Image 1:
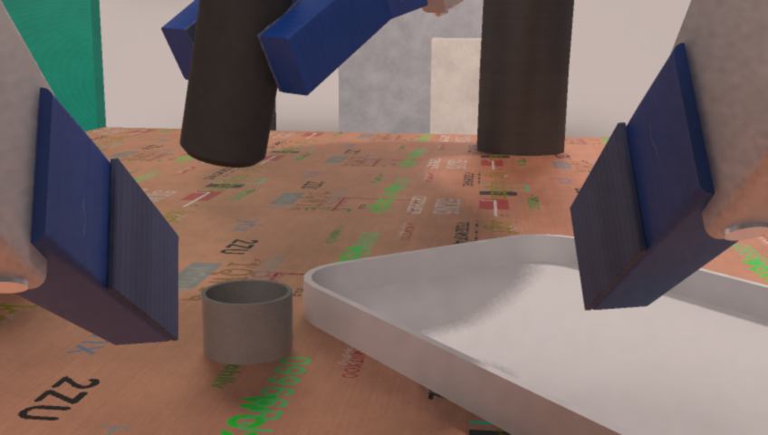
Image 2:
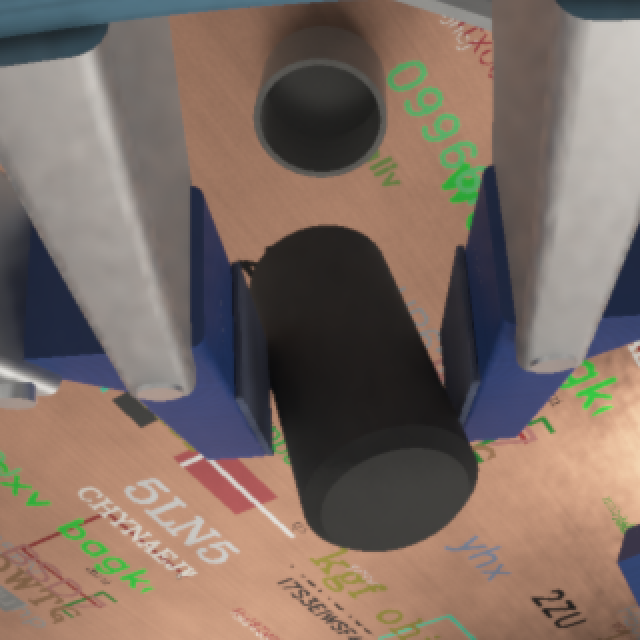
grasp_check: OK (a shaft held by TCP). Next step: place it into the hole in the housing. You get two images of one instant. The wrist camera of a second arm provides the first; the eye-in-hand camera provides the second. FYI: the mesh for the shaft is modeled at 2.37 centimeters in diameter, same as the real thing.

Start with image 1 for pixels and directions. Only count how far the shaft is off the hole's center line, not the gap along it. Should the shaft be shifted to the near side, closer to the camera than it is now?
No
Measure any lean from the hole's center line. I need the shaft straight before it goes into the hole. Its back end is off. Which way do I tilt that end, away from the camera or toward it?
Away from the camera.
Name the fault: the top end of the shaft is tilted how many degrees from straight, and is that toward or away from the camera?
9.5 degrees toward the camera
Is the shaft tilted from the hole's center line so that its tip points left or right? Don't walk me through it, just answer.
Left
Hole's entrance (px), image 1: [246, 291]
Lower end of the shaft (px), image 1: [222, 155]
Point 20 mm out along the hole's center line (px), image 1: [245, 225]
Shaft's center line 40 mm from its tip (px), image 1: [244, 11]
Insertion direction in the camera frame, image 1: [-0.01, 0.98, 0.20]
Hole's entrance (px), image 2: [320, 120]
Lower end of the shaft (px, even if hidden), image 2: [316, 278]
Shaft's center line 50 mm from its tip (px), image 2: [394, 497]
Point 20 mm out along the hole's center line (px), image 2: [315, 169]
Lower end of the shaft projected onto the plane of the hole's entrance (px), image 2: [325, 158]
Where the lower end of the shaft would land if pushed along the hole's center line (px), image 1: [226, 298]
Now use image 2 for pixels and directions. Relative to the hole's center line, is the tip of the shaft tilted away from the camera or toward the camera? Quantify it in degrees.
Away, 2.6 degrees
